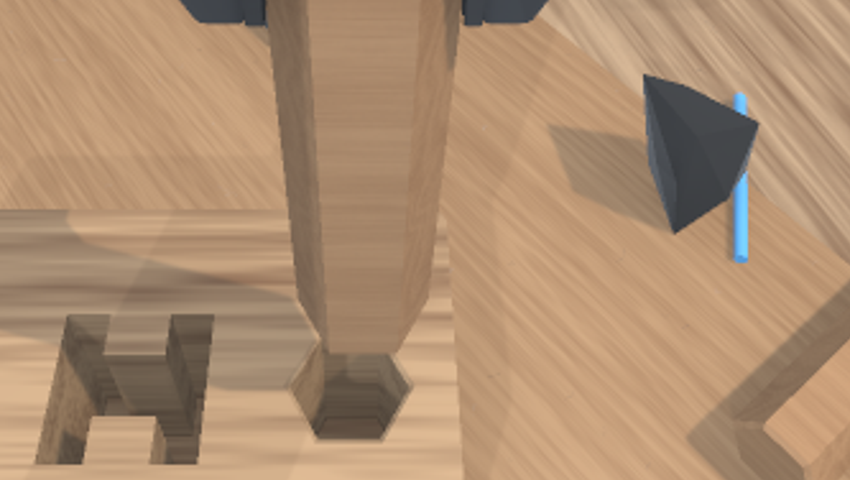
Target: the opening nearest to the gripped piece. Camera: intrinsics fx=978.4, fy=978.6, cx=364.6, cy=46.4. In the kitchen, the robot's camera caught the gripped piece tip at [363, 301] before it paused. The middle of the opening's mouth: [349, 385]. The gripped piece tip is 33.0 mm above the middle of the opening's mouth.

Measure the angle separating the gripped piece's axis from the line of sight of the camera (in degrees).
25.8 degrees

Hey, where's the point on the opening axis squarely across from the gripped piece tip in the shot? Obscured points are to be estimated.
[347, 313]

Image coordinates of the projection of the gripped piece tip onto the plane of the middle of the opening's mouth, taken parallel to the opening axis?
[363, 374]

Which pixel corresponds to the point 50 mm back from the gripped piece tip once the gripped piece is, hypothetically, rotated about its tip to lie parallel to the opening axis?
[362, 148]

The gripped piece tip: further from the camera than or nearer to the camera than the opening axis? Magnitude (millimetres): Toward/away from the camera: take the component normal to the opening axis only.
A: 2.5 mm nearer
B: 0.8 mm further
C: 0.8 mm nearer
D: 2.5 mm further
D

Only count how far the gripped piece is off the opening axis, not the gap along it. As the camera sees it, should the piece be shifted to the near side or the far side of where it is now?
the near side

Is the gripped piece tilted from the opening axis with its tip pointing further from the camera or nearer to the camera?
further

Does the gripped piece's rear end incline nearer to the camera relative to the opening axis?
yes
